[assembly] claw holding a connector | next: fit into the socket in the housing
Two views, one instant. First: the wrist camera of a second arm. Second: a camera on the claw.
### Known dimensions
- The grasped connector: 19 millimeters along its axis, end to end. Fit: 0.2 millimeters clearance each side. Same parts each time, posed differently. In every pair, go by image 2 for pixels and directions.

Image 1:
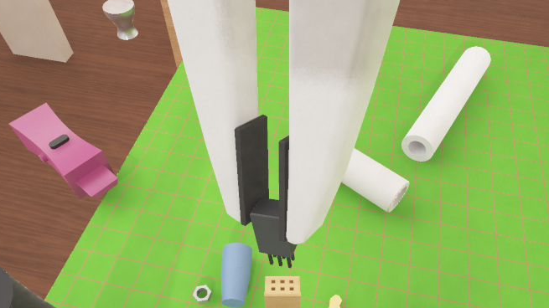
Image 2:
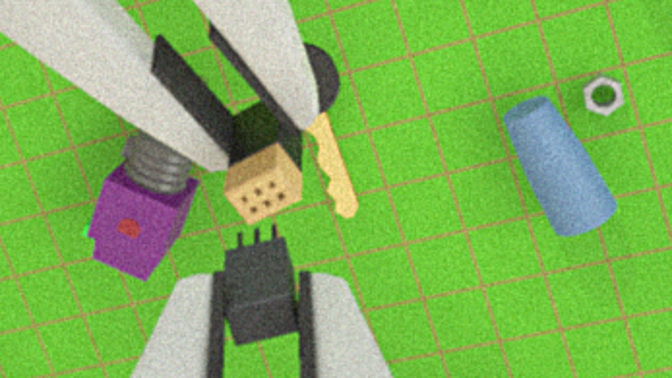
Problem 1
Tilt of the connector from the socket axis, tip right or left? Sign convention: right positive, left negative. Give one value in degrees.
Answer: -4
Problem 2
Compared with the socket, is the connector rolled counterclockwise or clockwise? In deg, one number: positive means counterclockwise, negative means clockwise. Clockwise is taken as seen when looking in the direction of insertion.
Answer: -19
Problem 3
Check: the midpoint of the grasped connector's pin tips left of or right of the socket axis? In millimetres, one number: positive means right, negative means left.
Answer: 0
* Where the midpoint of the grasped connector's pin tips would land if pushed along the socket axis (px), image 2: (262, 198)

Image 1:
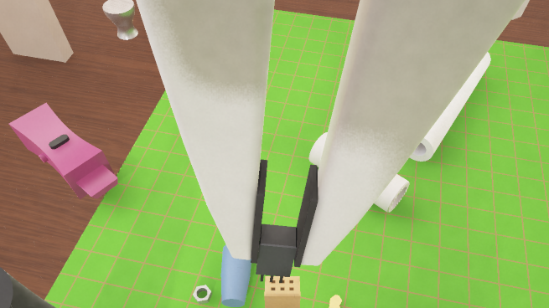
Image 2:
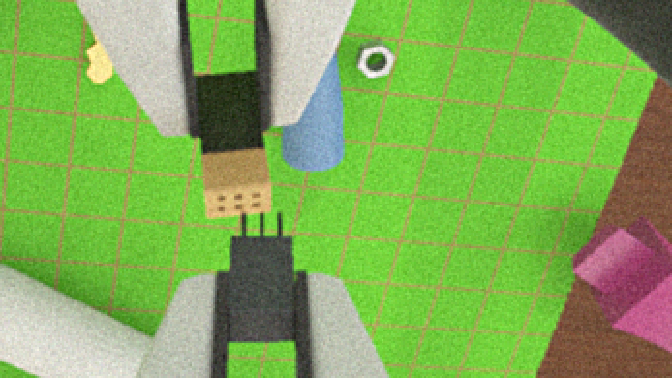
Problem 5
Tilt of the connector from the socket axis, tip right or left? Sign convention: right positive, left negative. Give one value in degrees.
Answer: 6
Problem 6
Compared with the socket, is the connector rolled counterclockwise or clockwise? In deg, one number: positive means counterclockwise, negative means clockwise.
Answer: -2
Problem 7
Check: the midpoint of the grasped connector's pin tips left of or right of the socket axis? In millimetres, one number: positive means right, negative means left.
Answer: 3
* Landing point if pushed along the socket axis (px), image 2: (258, 195)

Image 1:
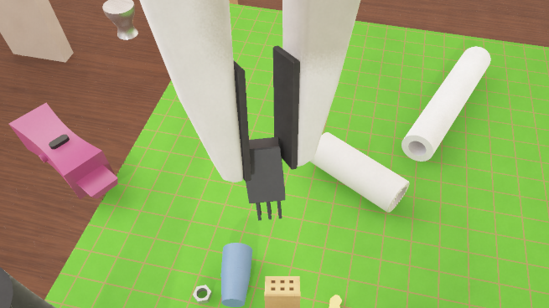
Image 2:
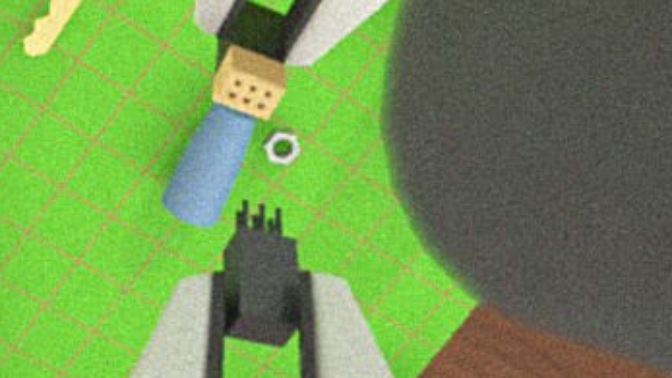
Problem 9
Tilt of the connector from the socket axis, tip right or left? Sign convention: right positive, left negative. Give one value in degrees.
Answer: -2
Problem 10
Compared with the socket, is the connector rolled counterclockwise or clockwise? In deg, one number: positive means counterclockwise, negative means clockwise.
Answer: 2
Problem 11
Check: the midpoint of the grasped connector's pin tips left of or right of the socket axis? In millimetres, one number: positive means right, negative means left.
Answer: 1
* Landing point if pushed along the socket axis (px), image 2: (258, 116)

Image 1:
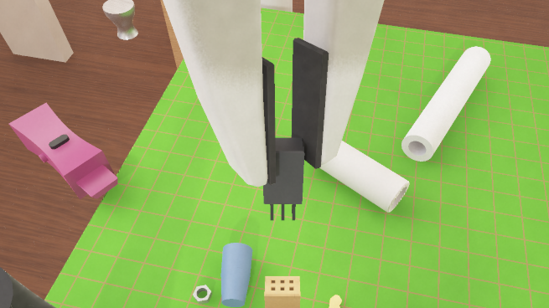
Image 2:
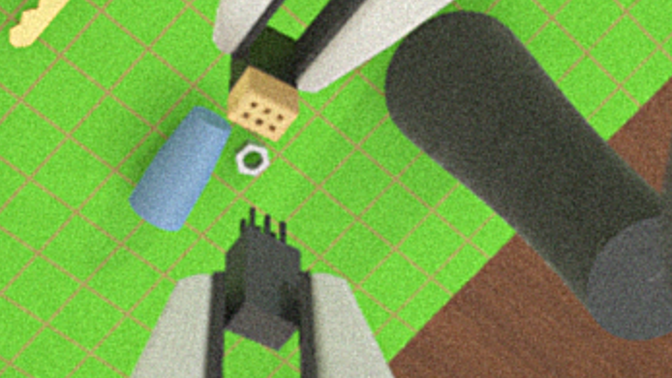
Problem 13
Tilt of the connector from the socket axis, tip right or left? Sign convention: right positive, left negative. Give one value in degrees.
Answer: 0
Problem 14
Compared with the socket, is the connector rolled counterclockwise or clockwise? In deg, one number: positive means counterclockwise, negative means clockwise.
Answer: 0
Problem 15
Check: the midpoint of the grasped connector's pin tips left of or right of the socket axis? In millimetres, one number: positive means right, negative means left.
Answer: 0
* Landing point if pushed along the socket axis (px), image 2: (262, 116)

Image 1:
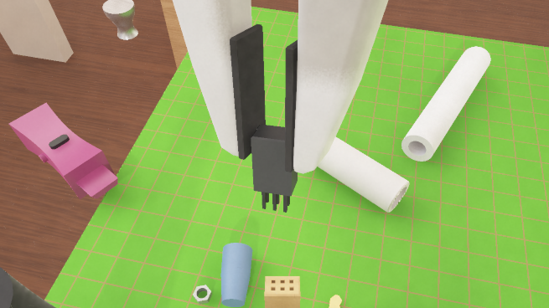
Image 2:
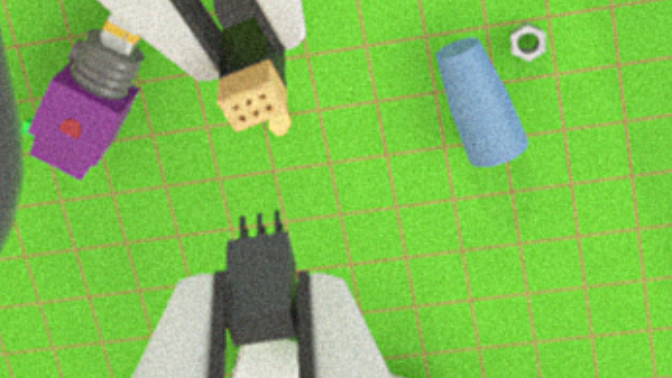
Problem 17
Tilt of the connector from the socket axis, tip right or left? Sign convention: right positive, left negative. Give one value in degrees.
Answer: 0
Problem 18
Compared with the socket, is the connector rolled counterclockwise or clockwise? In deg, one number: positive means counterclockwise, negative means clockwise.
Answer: -14
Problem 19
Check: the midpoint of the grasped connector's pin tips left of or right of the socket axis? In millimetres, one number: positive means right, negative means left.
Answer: 2
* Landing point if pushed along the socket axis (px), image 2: (261, 107)

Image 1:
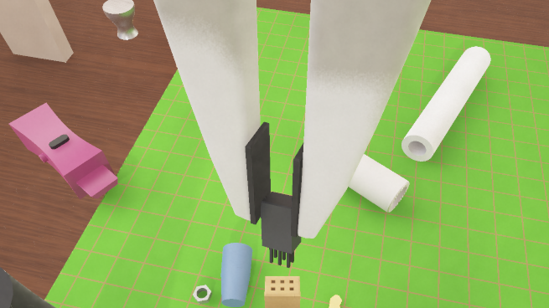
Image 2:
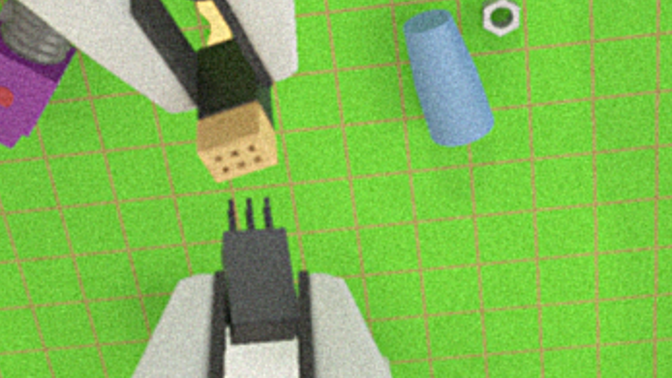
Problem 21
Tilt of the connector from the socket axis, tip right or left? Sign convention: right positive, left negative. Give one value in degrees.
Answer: -4
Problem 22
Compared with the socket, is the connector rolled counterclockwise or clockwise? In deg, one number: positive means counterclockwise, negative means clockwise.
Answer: -26
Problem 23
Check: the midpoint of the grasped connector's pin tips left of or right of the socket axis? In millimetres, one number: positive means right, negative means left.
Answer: 1
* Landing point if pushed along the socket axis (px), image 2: (245, 171)
